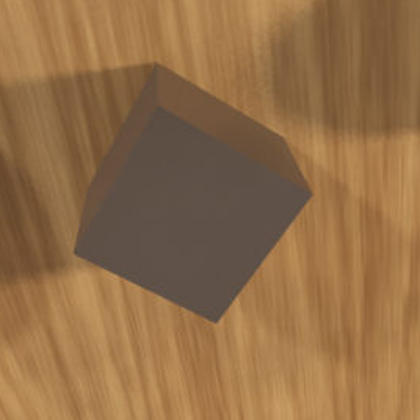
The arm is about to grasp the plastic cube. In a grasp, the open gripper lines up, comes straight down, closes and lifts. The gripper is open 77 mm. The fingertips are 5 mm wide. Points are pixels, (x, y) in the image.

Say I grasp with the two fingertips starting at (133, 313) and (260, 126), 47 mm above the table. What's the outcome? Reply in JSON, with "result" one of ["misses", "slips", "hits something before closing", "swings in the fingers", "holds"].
{"result": "holds"}
